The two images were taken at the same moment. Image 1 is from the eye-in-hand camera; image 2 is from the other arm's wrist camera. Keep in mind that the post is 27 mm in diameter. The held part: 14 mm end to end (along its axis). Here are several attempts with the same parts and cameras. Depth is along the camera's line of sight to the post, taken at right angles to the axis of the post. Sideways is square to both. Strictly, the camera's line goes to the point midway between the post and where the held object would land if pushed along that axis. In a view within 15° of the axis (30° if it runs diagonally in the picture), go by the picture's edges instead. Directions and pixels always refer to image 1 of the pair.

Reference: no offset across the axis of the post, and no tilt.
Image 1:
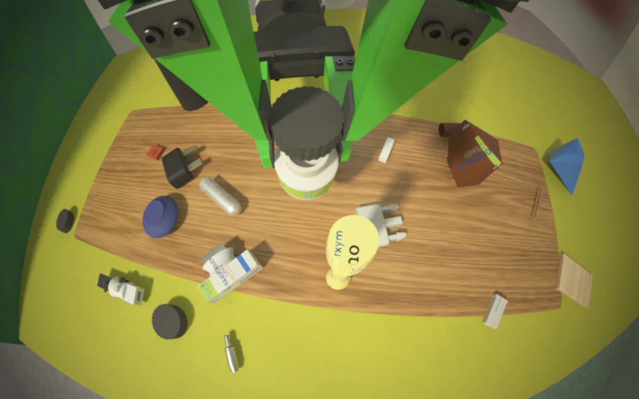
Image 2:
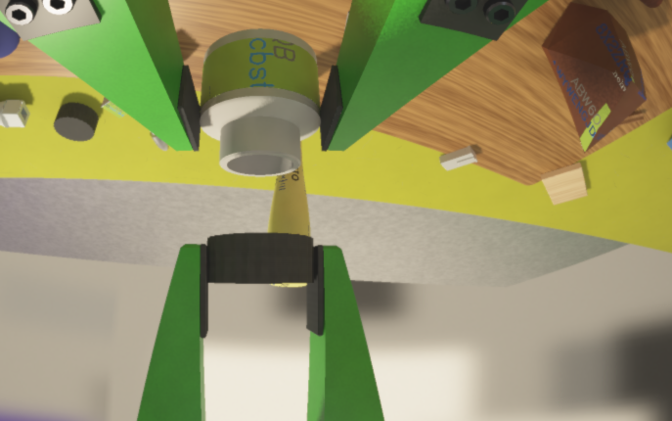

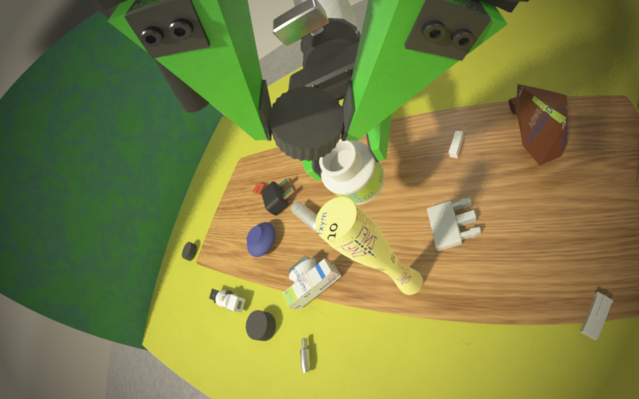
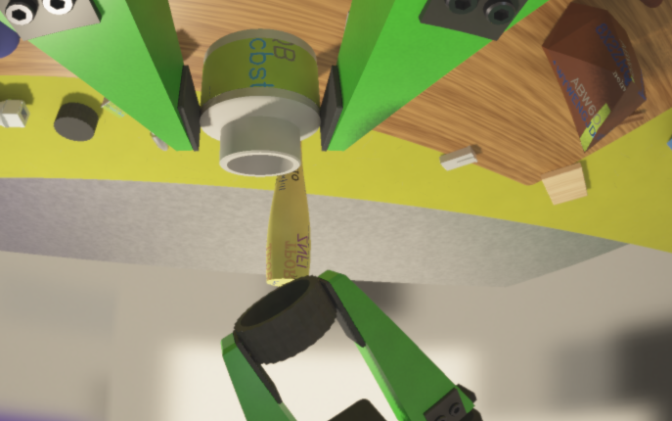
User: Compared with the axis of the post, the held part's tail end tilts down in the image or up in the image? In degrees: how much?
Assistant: Up, 21°

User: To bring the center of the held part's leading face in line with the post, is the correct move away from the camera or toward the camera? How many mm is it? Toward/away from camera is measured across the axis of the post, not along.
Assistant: Away, 11 mm
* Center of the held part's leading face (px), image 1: (306, 129)
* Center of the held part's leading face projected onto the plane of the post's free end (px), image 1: (345, 167)

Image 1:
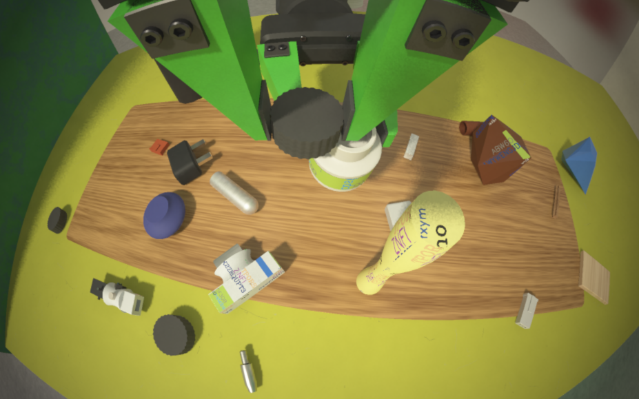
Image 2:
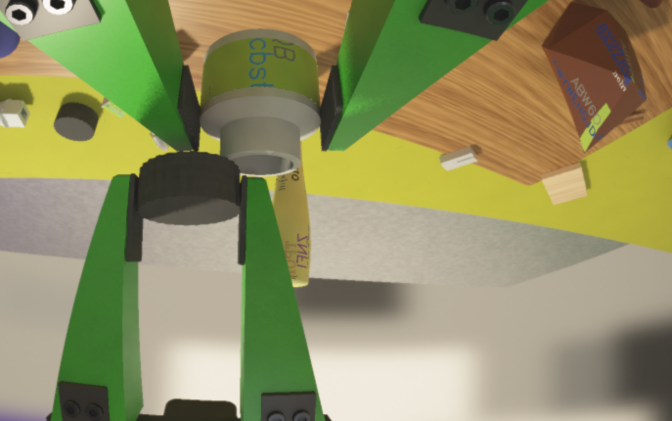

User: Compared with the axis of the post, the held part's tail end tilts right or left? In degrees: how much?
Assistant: Right, 1°

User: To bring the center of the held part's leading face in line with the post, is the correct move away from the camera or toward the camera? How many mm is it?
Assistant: Away, 7 mm
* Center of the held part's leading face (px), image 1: (305, 130)
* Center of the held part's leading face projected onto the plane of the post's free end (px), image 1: (305, 132)

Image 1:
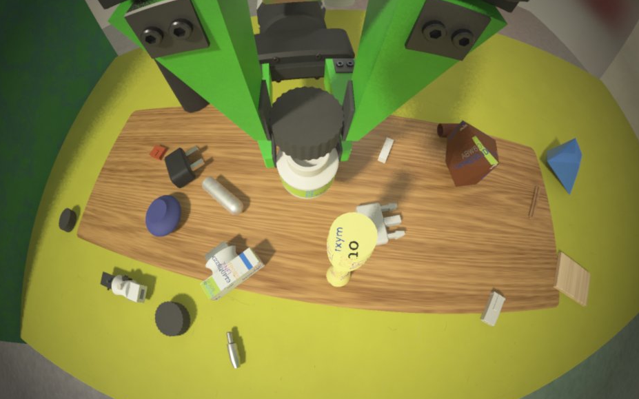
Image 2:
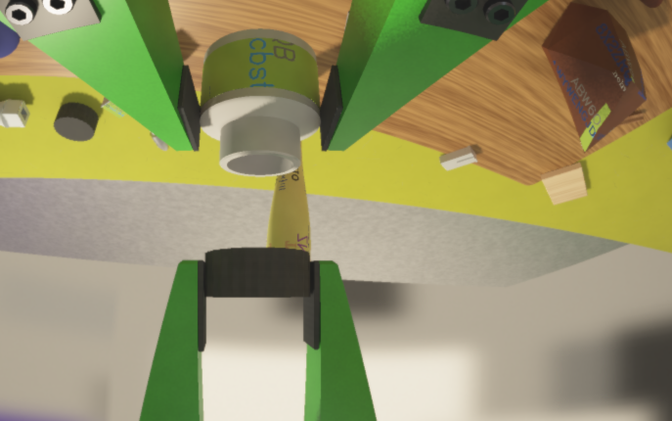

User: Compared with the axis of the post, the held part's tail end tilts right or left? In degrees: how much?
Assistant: 0°

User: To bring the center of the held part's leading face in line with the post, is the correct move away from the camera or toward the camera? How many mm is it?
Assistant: Away, 2 mm
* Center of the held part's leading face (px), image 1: (306, 130)
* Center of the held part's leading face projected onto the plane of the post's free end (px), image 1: (306, 153)

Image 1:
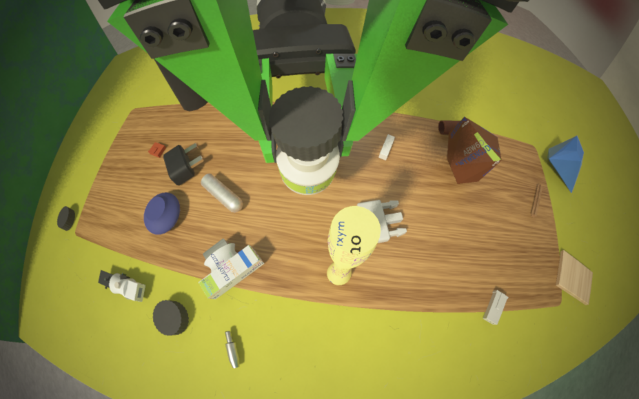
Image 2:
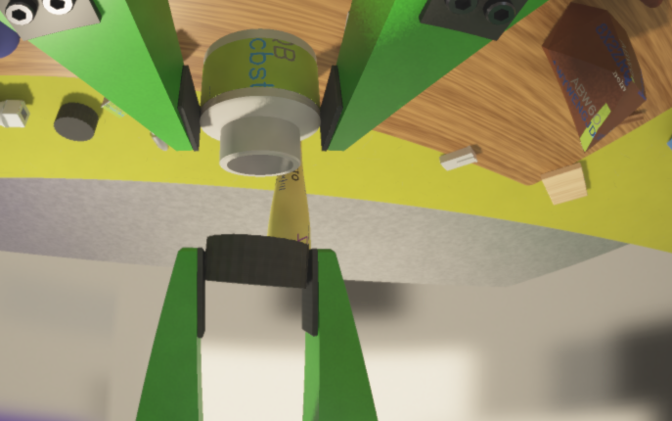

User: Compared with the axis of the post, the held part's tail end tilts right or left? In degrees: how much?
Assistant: Left, 5°

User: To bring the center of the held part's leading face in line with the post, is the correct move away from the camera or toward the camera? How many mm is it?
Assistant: Away, 4 mm
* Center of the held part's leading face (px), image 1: (307, 129)
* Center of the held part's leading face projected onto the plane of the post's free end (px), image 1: (307, 150)

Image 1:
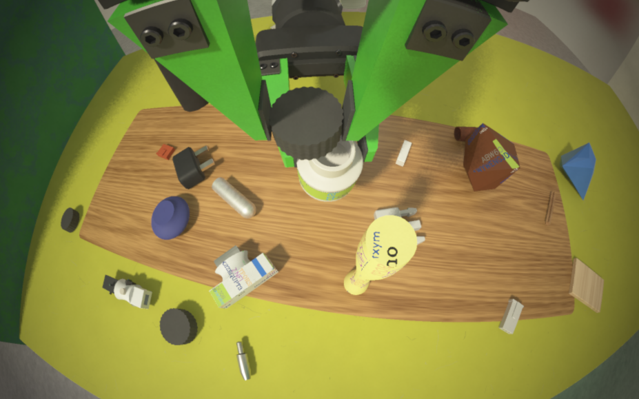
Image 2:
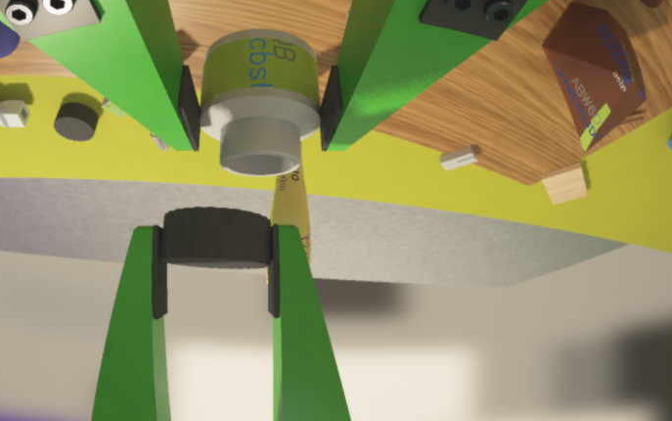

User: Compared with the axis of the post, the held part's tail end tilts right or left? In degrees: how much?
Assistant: Left, 3°

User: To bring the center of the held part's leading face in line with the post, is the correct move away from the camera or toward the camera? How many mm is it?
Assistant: 0 mm
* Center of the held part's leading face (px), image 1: (307, 130)
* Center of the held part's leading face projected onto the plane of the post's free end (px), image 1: (307, 146)
